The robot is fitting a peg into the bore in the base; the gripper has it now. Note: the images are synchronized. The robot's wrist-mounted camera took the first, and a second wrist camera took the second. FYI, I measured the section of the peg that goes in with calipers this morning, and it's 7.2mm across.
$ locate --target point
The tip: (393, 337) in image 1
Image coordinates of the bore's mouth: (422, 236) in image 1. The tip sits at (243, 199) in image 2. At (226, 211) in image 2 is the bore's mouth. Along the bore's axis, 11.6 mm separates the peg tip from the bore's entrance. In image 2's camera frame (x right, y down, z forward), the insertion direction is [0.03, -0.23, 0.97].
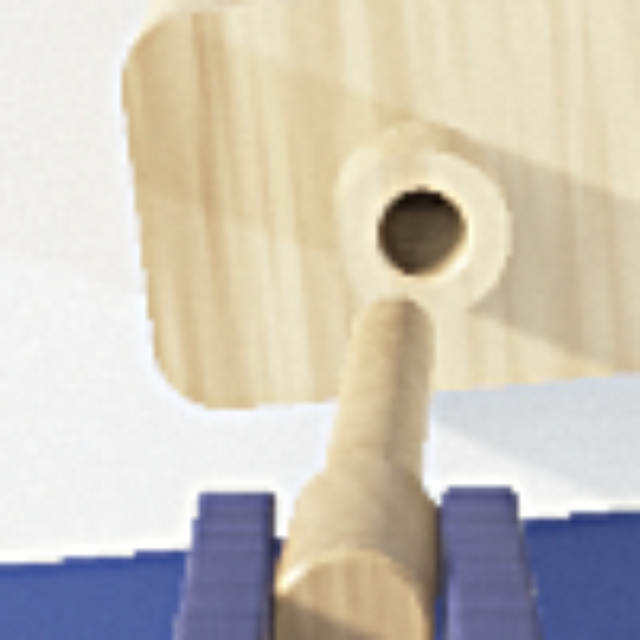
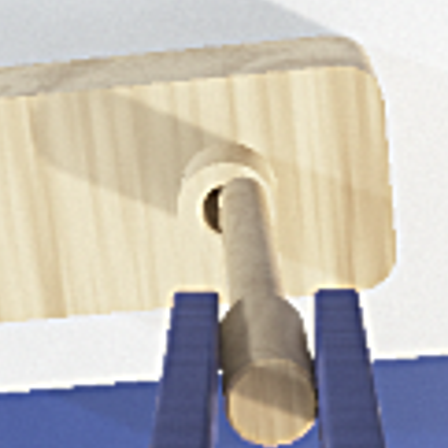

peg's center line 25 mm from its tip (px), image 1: (379, 431)
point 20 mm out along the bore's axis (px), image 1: (429, 303)
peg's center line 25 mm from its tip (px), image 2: (252, 265)
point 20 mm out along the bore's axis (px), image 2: (223, 256)
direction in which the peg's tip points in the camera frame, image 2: [-0.03, -0.26, 0.97]
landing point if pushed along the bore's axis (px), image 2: (244, 176)
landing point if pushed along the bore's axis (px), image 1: (391, 296)

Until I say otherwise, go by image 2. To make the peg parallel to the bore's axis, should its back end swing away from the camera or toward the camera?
toward

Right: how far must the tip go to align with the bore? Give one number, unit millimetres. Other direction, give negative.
-2.4

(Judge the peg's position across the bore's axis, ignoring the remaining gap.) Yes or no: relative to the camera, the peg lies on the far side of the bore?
No

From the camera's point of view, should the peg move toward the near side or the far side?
Toward the far side.
